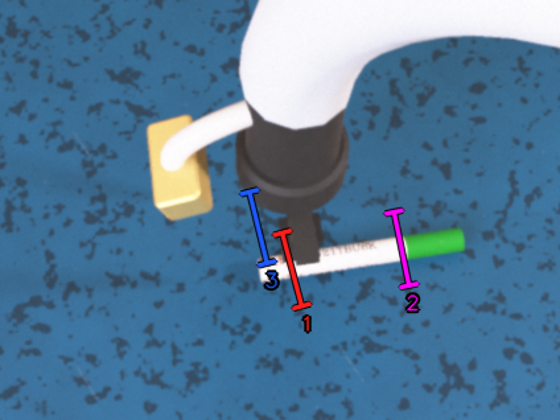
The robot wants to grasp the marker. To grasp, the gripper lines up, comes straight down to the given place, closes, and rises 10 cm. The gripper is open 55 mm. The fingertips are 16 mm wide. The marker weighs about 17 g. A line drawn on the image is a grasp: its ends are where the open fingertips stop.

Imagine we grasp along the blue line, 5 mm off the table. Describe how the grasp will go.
A finger hits the marker on the way in.
